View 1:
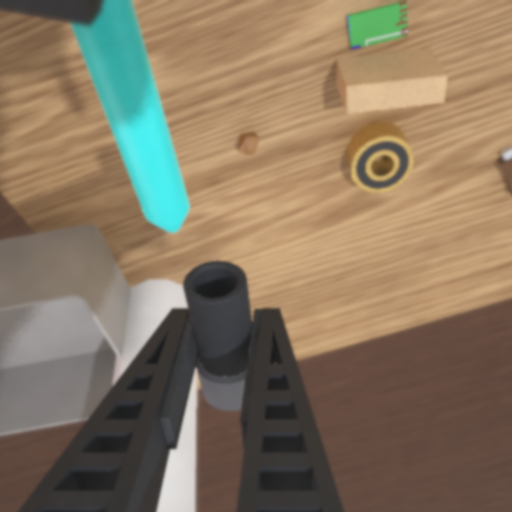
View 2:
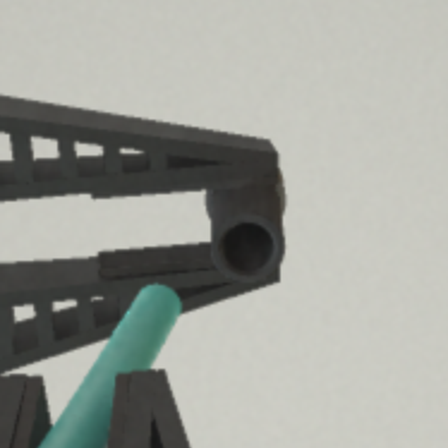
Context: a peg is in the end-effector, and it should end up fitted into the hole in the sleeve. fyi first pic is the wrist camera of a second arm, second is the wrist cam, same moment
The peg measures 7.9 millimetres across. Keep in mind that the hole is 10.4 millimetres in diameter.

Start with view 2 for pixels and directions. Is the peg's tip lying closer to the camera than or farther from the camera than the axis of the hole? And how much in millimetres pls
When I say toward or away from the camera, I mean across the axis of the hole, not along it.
1.1 mm closer
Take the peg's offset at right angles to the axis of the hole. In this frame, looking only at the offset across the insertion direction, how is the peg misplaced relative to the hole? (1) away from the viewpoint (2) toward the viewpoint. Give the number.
2
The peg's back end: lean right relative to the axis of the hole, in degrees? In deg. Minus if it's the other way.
-11
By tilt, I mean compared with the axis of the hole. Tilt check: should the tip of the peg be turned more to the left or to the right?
left
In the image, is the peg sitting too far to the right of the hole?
No
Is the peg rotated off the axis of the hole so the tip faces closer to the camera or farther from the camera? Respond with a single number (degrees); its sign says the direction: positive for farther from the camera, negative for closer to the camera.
0
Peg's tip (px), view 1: x=173, y=226
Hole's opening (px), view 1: x=214, y=280
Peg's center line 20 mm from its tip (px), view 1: x=142, y=136
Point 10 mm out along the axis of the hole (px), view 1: x=208, y=247
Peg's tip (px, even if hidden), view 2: x=165, y=295
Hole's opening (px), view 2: x=248, y=248
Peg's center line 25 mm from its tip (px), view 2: x=128, y=356
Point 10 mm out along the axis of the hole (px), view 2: x=249, y=267
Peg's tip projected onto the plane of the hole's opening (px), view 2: x=171, y=240
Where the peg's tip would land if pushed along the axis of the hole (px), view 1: x=196, y=327
